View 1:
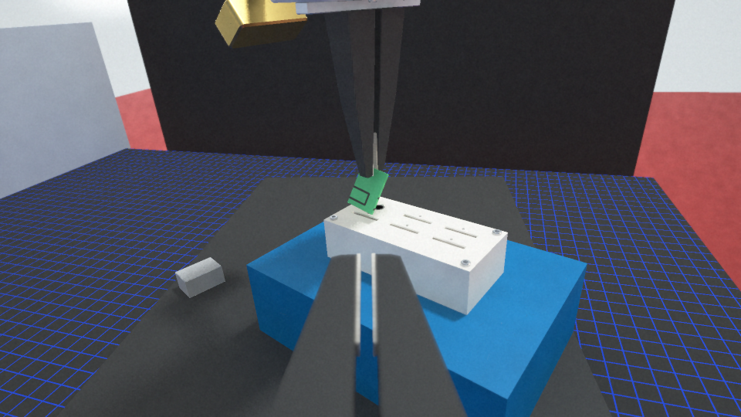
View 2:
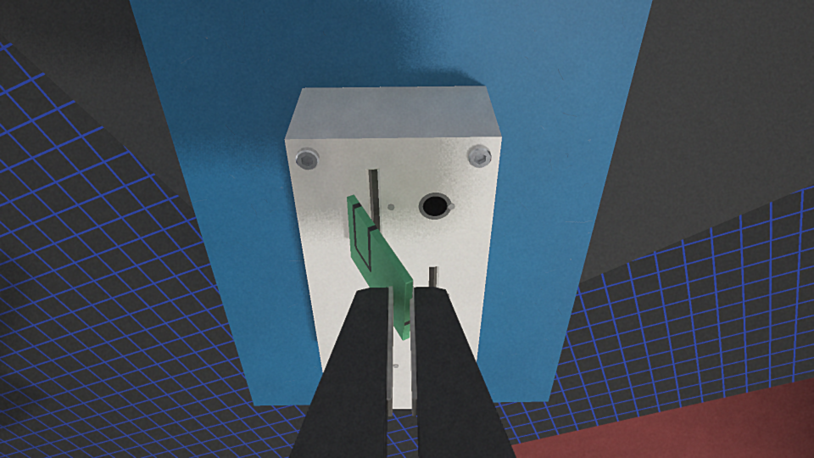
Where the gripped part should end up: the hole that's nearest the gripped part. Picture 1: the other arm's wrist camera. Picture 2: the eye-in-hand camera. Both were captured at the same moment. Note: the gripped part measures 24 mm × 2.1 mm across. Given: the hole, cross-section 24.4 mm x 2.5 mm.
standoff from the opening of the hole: 8.7 mm
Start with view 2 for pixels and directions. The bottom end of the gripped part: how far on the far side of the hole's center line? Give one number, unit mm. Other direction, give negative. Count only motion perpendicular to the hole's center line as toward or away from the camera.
1.3
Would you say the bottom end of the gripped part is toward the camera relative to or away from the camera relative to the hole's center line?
away
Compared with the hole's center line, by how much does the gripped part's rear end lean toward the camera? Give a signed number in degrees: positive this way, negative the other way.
-6
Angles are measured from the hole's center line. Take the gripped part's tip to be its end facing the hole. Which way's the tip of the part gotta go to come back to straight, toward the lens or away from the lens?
Away
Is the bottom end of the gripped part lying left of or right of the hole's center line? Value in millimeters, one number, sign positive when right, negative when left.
-5.9
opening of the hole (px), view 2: [374, 207]
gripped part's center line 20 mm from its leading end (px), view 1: [369, 183]
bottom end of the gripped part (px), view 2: [352, 227]
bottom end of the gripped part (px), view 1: [359, 208]
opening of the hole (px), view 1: [364, 215]
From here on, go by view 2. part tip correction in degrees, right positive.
29
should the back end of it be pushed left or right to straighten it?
left
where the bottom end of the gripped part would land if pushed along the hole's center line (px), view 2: [354, 208]
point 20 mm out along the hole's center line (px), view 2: [371, 252]
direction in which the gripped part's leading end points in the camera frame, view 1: [-0.37, 0.92, 0.14]
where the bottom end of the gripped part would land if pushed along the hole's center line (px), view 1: [360, 218]
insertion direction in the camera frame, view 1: [0.05, 0.90, 0.44]
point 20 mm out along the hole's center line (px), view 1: [363, 191]
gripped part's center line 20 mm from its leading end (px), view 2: [385, 277]
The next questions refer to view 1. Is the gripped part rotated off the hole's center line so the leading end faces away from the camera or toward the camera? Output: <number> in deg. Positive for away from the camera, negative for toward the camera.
-16
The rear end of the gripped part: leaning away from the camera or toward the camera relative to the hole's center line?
away
